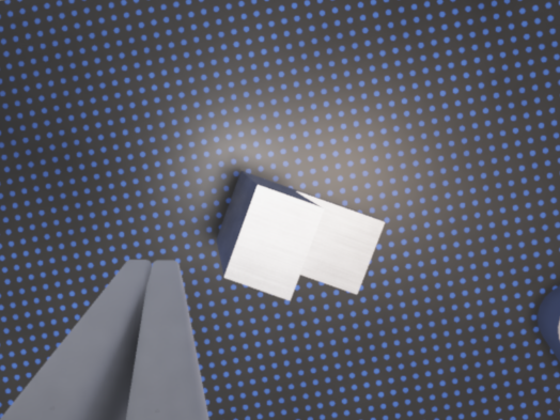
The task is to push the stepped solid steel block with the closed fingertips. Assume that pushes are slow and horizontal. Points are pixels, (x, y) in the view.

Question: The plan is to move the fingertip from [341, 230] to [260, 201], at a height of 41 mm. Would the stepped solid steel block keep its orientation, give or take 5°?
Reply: No
